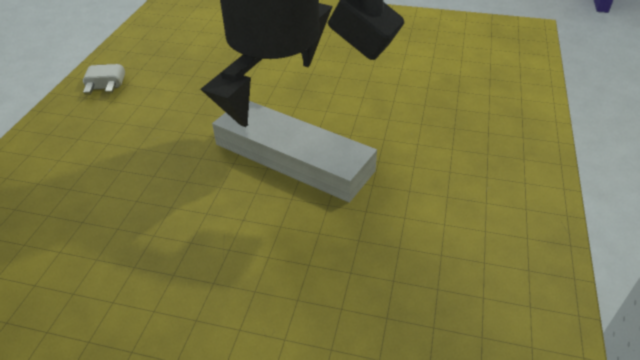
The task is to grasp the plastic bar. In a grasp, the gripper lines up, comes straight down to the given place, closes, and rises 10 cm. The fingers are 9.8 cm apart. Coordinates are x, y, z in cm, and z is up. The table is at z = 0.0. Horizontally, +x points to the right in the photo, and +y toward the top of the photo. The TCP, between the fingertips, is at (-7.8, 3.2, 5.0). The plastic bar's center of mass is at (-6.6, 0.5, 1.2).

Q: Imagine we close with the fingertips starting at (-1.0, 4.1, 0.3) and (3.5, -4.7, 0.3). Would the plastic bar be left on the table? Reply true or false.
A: true
